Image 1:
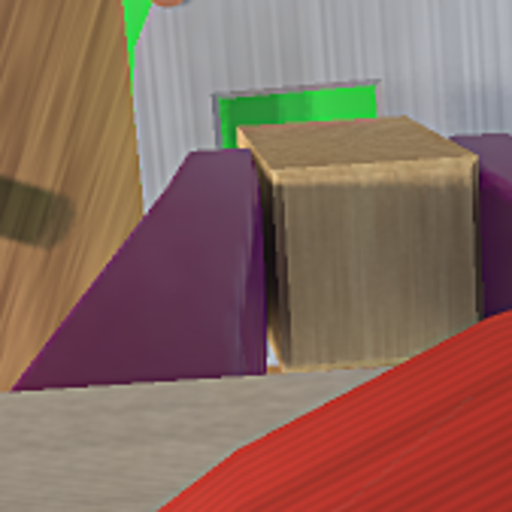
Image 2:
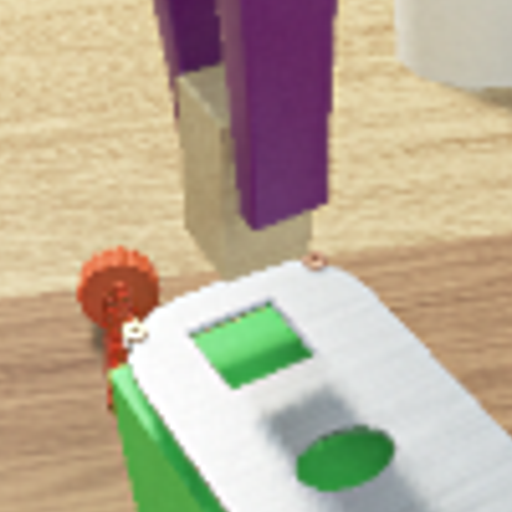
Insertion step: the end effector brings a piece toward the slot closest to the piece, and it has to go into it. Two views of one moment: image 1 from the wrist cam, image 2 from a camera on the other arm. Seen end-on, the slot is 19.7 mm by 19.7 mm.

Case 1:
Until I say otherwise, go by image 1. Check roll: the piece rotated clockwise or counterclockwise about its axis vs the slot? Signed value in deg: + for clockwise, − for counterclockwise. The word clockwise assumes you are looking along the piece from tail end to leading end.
2

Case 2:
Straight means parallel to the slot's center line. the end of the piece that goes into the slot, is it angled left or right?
left

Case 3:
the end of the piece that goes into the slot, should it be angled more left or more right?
right

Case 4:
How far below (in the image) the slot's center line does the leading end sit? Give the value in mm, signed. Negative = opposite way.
-0.6

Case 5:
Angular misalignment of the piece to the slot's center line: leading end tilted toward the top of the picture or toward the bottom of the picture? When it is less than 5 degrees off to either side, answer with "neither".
neither

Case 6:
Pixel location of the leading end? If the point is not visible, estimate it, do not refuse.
(325, 203)

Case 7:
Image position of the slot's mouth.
(304, 170)

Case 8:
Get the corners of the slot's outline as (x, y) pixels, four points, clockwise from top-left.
(219, 100), (376, 85), (387, 239), (233, 254)

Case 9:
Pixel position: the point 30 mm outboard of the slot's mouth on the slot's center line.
(330, 214)

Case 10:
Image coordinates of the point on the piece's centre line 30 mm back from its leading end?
(368, 251)

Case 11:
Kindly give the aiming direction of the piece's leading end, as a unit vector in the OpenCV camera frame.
[-0.13, -0.18, 0.97]

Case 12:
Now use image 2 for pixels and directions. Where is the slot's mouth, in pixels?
(251, 342)

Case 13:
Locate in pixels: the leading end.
(247, 244)

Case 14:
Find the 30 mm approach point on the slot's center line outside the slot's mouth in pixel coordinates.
(243, 231)

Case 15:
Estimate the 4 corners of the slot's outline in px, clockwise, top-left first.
(188, 331), (268, 298), (315, 352), (232, 388)

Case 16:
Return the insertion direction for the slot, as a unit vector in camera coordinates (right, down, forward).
[0.07, 0.77, 0.63]

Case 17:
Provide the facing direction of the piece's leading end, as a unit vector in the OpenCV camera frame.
[0.03, 0.77, 0.64]

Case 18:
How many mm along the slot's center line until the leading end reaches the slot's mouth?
26.4 mm

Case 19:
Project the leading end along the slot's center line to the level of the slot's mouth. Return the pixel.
(253, 340)

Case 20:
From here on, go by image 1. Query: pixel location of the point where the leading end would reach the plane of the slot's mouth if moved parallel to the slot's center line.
(302, 166)

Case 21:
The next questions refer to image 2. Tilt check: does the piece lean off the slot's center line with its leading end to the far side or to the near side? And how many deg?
Far side, 1 degree
